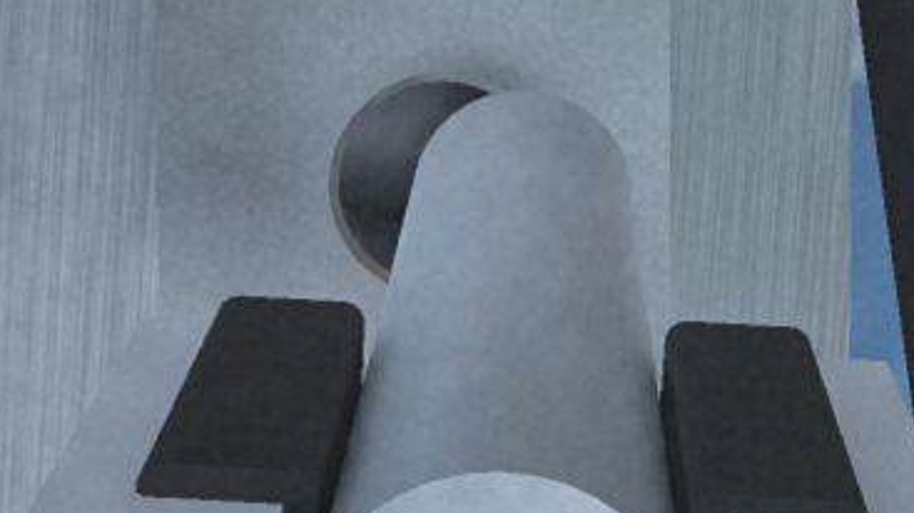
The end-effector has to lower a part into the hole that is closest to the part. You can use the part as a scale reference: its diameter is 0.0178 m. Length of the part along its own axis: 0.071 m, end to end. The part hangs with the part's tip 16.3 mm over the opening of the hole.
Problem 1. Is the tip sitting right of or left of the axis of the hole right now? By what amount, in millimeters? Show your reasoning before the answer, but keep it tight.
Tip at [522, 196], hole at [442, 184]
Gap along the axis ≈ 16.3 mm
Pushed straight in, it lands at [494, 168]
Its miss has a component of 51.8 px right
Scale that way ≈ 11.18 px/mm
Offset = 51.8 / 11.18 = 4.6 mm
=> Right, 4.6 mm
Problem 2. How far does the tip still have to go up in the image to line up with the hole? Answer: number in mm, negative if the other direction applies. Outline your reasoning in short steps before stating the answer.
Tip at [522, 196], hole at [442, 184]
Gap along the axis ≈ 16.3 mm
Pushed straight in, it lands at [494, 168]
Its miss has a component of 14.2 px up in the image
Scale that way ≈ 11.16 px/mm
Offset = 14.2 / 11.16 = 1.3 mm
=> -1.3
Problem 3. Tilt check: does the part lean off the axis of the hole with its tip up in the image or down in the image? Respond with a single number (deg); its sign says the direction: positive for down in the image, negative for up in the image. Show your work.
Tip at [522, 196]
50 mm back along its center line: [507, 460]
If it were straight, that would be at [662, 333]
The difference has a component of 125.3 px down in the image
At about 17.56 px/mm, that's 125.3 / 17.56 = 7.1 mm
Its rear end leans asin(7.1 / 50) = 8° that way, so its tip points up in the image
=> -8
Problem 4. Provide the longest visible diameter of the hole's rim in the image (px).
206 px
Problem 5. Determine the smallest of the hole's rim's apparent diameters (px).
200 px
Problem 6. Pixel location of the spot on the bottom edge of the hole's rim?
[443, 285]
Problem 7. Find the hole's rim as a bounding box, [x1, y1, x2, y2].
[340, 82, 543, 285]
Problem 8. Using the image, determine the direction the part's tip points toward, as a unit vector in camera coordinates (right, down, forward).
[0.00, -0.22, 0.98]
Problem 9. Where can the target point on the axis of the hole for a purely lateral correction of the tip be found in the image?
[466, 214]
